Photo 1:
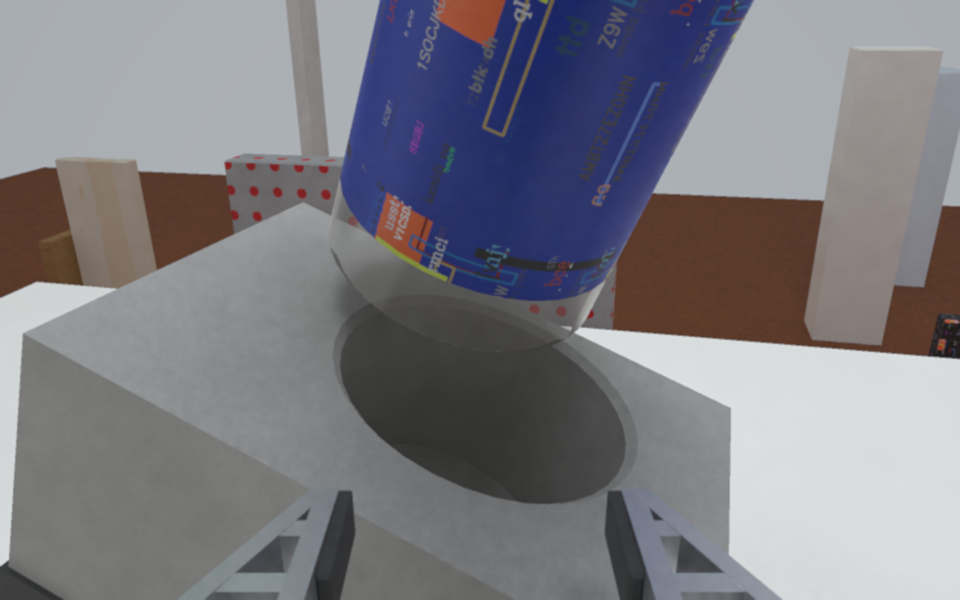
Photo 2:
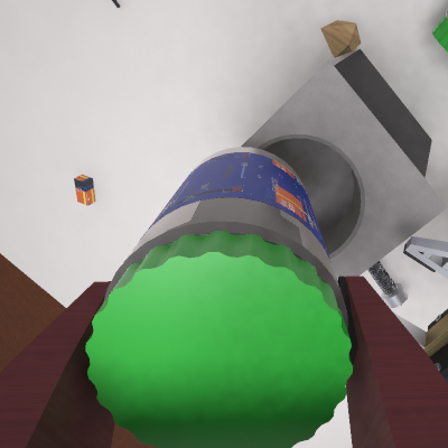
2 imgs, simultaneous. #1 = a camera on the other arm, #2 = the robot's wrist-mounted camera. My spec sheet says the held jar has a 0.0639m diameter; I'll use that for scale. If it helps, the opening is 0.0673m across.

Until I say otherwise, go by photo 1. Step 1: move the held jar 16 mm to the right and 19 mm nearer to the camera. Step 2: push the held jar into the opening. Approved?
No. Swing the held jar's tail end 9° further from the camera, pivoting on its leading end. Then make that move, and guide it straight in.
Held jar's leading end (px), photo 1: [461, 262]
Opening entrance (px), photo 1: [490, 383]
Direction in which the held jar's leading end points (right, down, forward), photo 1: [-0.30, 0.75, 0.59]
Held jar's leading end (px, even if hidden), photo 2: [244, 211]
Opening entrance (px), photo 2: [296, 204]
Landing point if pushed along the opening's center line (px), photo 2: [250, 205]
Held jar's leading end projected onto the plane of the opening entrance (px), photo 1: [440, 318]
